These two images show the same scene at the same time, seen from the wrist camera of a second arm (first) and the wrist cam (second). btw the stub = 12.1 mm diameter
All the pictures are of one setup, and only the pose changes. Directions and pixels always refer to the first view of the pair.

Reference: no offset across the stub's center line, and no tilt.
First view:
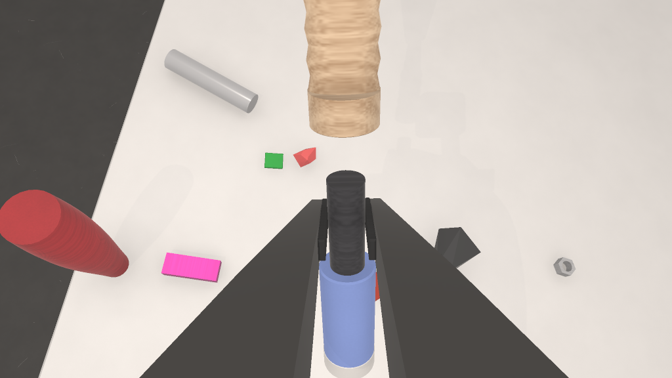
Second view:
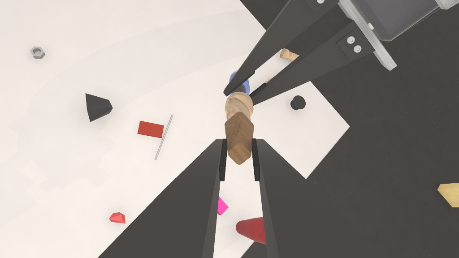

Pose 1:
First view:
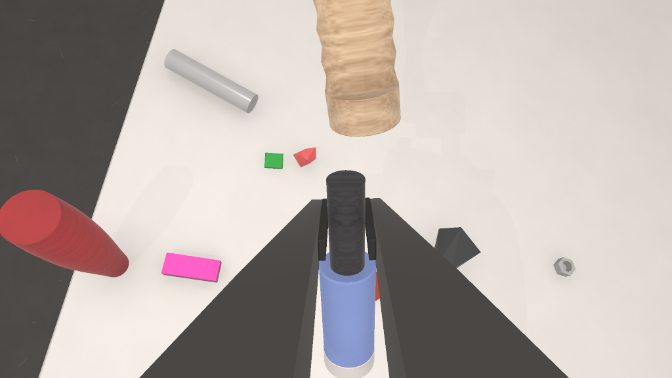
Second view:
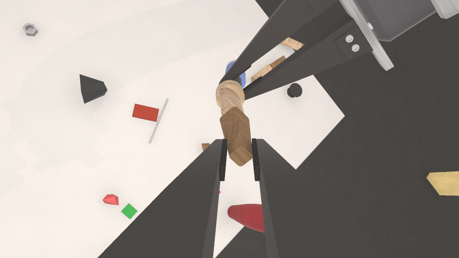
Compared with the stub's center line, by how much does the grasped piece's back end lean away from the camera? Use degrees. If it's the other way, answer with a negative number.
-2
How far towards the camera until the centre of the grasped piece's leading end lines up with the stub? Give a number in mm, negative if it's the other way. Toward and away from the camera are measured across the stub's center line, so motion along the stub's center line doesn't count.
-1
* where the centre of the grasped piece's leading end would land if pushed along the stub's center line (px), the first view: (364, 179)

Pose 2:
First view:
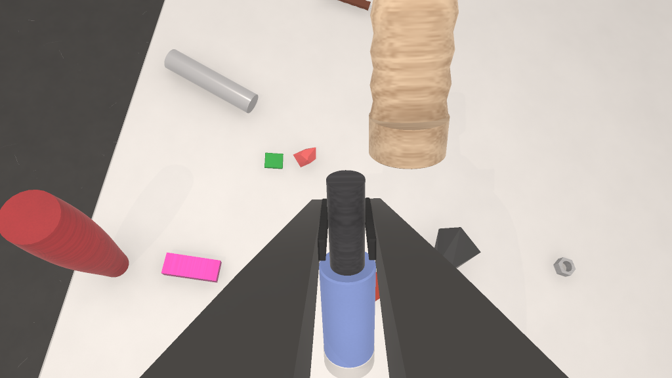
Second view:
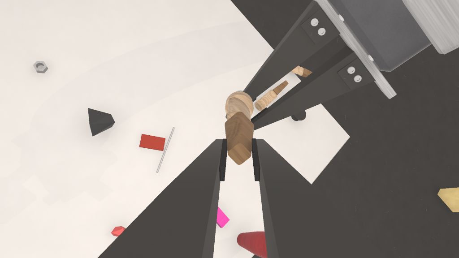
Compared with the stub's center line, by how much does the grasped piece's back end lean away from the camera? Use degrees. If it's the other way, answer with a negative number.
0
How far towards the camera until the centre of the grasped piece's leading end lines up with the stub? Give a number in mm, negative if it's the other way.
-11
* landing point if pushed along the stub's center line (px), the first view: (404, 199)

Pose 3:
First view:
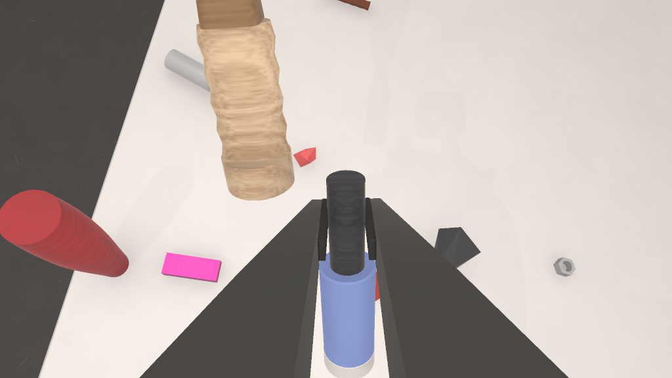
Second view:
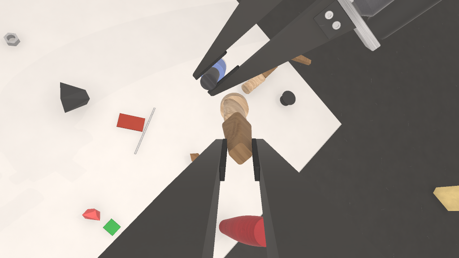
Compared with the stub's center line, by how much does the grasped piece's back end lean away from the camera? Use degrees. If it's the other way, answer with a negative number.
-2
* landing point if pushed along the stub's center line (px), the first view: (261, 184)

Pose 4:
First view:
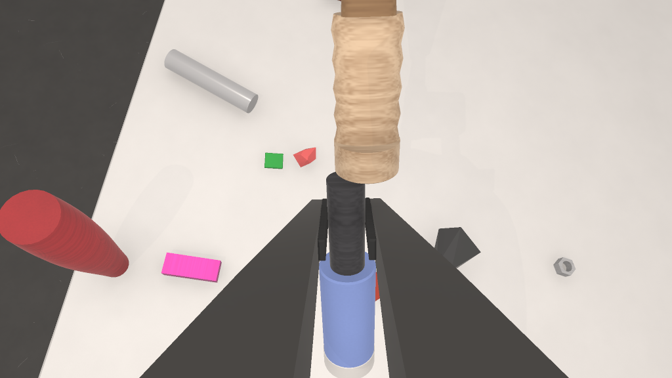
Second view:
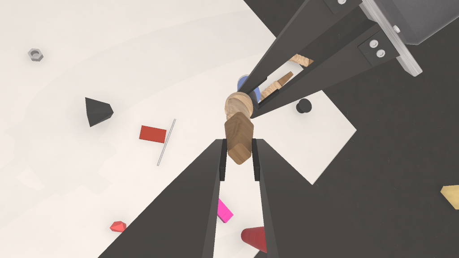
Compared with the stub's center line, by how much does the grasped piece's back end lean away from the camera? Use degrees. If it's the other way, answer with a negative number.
0
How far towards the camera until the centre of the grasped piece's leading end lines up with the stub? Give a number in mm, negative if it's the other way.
6
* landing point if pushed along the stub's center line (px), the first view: (366, 170)
